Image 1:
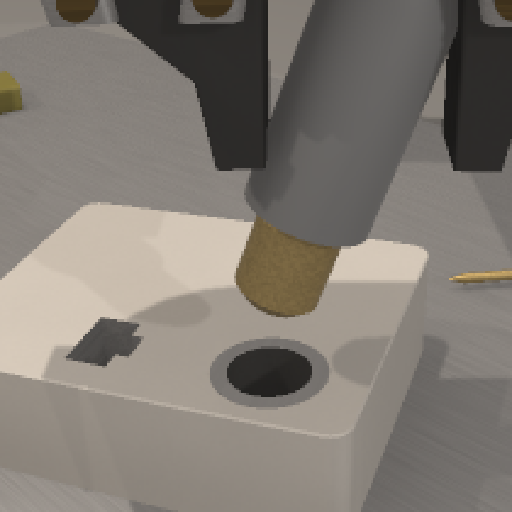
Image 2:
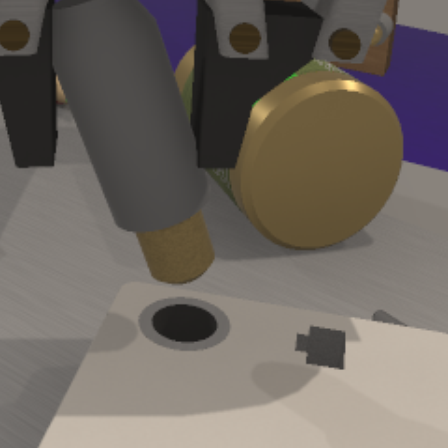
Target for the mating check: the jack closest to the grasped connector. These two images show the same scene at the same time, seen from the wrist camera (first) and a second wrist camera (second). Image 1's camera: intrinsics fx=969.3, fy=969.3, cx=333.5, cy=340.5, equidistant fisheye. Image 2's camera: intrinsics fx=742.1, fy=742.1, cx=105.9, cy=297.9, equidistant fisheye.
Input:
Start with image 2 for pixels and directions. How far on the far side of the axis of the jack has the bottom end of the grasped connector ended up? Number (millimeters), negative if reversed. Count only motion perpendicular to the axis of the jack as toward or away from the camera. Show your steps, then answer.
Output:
Image 2: bottom at (185, 270), jack at (184, 322)
Image 1: bottom at (272, 299), jack at (269, 371)
Let g be the gap along the axis, d the offset away from image 2's camera, and s the offset to the right in image 2
s ≈ -0.7 mm
In image 2 it looks 9.2 mm out along the axis: 0.82 g + 0.58 d = 9.2
In image 1 it looks 9.8 mm out along the axis: 0.82 g - 0.57 d + 0.12 s = 9.8
Solving: g = 11.6 mm, d = -0.6 mm
So: -0.6
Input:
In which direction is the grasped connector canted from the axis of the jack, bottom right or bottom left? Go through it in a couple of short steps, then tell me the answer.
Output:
Bottom at (185, 270)
30 mm back along its center line: (131, 118)
If it were straight, that would be at (196, 108)
The difference has a component of 63.5 px left
At about 6.34 px/mm, that's 63.5 / 6.34 = 10.0 mm
Its back end leans asin(10.0 / 30) = 19° that way, so its bottom points right
So: right
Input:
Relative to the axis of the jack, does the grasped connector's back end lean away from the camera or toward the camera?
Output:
toward
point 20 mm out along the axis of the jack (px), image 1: (265, 246)
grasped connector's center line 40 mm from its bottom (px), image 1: (380, 27)
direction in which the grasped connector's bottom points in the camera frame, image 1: [-0.35, 0.79, 0.51]
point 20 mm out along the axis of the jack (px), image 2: (192, 227)
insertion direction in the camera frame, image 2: [-0.01, 0.83, 0.55]
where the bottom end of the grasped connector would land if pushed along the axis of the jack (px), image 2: (180, 324)
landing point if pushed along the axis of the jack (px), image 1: (274, 369)
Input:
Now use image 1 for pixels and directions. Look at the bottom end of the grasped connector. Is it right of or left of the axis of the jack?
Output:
right
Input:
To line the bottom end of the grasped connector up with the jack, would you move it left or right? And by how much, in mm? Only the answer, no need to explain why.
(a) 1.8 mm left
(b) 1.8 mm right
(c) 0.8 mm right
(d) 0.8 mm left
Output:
d
